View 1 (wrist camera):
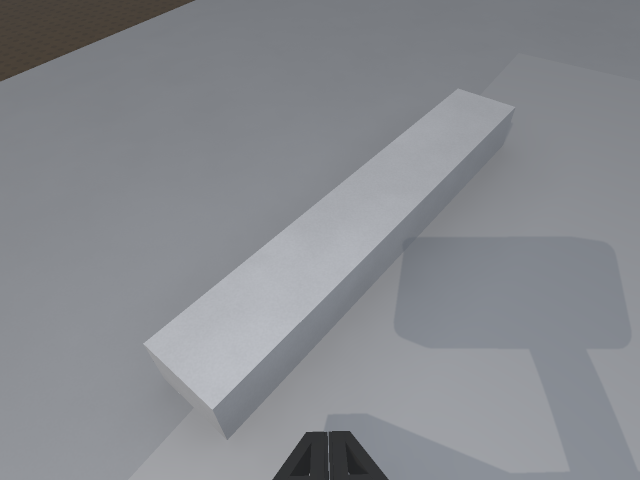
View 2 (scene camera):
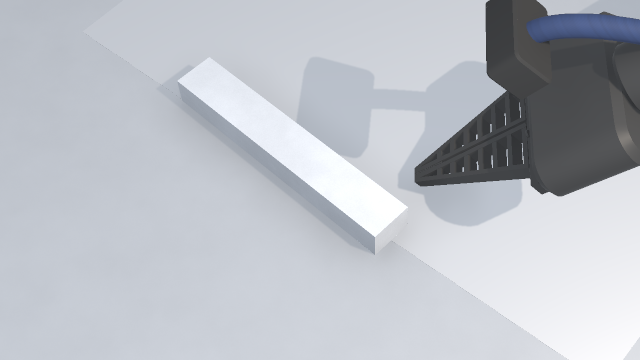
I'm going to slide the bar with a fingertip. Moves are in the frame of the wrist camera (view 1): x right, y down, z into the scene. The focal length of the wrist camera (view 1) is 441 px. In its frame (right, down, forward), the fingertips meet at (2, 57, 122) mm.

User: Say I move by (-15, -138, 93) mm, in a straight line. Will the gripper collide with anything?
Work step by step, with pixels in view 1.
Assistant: Path of the gripper's tip: (328, 443) to (294, 73)
Height above the table: 14 mm to 42 mm
After 33 mm, a finger hits the bar at (299, 322).
Answer: Yes.
